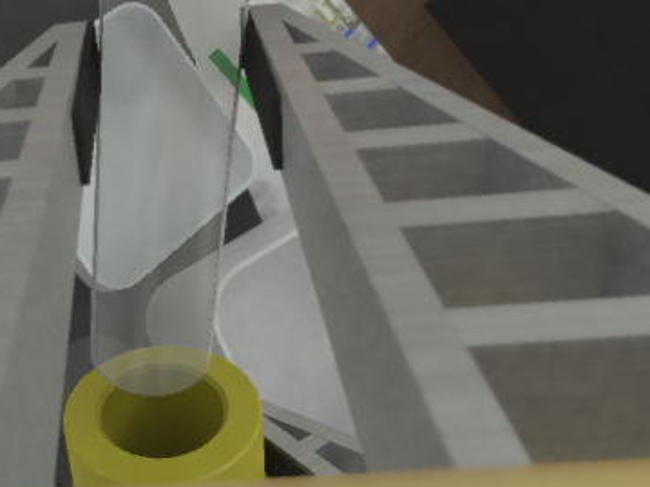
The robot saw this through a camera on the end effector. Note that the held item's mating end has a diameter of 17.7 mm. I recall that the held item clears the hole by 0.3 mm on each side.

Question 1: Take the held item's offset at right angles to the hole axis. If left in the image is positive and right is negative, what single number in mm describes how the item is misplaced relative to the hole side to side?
+0.9 mm
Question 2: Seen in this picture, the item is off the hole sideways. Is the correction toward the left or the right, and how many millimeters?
Toward the right, 0.9 mm
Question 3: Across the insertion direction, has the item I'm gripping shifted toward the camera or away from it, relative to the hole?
It has shifted away from the camera.
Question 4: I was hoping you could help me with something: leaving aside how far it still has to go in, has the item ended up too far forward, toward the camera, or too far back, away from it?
back
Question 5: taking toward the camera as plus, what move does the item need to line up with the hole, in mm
+3.3 mm
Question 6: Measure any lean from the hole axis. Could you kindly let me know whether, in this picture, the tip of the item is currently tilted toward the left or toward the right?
The tip is tilted toward the left.
